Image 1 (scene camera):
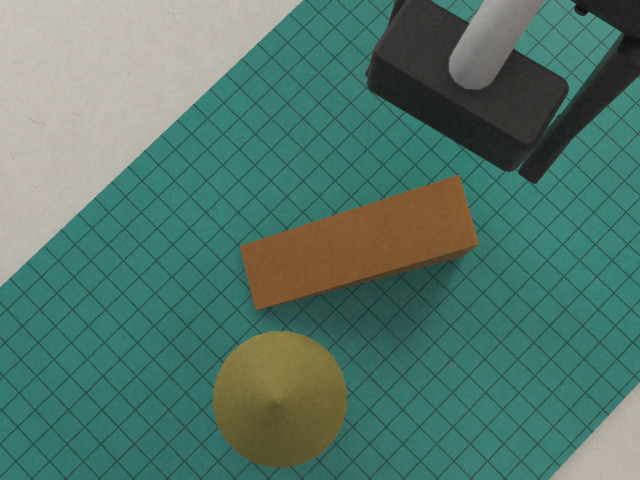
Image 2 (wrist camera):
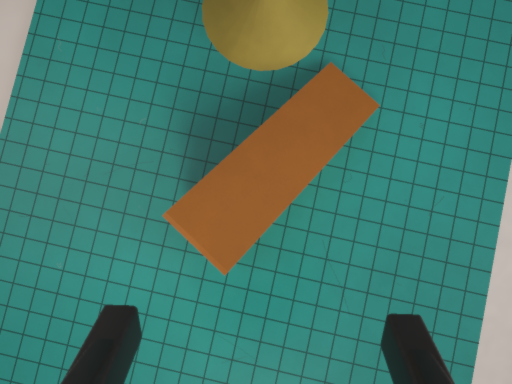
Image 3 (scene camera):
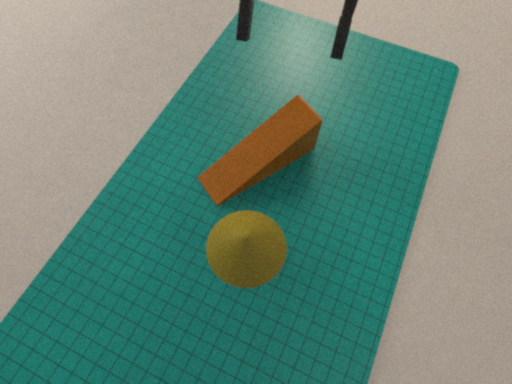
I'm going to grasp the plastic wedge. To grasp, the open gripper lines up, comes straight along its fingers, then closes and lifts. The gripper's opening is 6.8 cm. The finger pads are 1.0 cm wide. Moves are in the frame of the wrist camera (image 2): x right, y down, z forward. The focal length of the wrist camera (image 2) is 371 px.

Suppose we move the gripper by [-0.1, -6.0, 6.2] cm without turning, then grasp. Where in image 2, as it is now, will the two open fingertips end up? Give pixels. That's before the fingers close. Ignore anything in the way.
[181, 139] and [333, 142]

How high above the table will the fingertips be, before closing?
3.0 cm

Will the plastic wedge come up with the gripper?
No

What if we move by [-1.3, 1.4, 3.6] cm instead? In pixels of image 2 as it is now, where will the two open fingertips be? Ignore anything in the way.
[136, 325] and [315, 331]

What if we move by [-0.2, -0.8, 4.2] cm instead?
[170, 264] and [342, 269]
